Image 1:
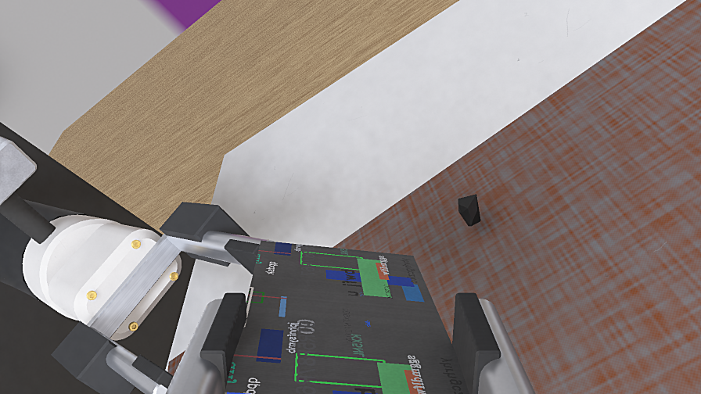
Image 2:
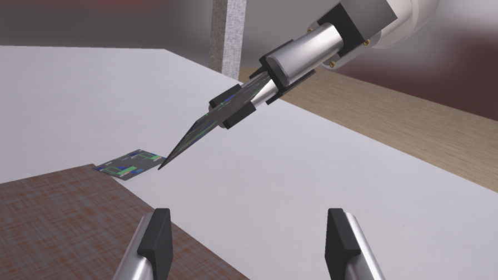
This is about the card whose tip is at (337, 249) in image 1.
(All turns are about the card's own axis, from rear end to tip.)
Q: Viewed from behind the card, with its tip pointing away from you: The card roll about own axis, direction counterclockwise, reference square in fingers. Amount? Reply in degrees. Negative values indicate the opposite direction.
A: -8

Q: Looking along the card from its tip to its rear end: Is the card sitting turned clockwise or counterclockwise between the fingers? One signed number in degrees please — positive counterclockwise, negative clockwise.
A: +8
